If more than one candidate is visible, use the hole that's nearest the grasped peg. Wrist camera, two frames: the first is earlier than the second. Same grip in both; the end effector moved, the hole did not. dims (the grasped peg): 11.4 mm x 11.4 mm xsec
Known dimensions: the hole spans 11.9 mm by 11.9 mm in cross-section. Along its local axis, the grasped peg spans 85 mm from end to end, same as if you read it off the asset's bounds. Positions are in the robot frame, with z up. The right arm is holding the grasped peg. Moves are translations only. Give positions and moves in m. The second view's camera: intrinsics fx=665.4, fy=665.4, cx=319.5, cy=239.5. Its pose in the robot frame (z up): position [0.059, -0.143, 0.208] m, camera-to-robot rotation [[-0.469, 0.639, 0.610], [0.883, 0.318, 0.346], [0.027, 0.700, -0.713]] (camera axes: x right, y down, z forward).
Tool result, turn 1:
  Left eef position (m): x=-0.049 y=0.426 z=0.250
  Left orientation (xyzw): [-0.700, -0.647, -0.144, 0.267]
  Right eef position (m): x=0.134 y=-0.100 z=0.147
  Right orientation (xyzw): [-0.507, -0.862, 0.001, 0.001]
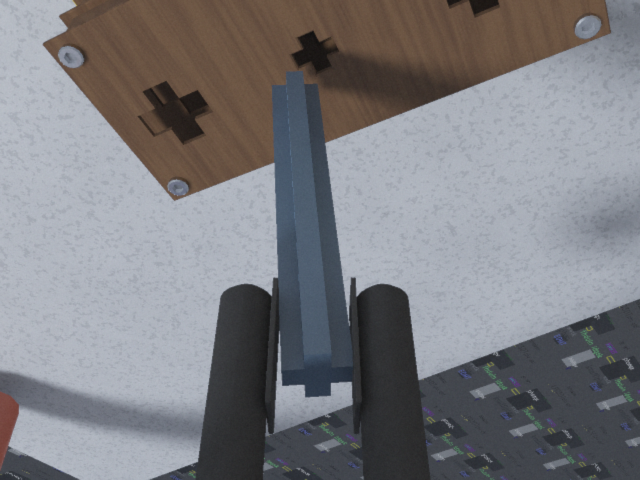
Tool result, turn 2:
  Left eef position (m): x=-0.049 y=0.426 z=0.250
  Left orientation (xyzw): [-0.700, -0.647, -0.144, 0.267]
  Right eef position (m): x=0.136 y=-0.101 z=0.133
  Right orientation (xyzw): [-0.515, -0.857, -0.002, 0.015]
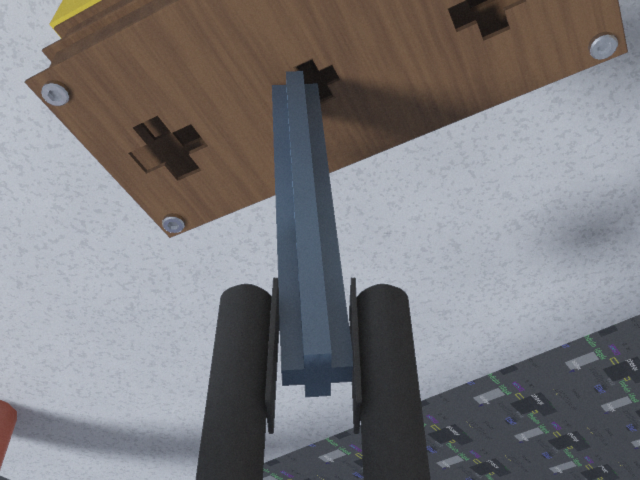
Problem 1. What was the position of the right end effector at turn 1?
x=0.134 y=-0.100 z=0.147
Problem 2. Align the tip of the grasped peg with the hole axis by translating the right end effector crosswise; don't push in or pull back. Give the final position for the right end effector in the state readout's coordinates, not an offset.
x=0.132 y=-0.098 z=0.133
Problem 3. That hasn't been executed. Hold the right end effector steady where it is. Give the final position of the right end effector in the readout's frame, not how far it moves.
x=0.136 y=-0.101 z=0.133
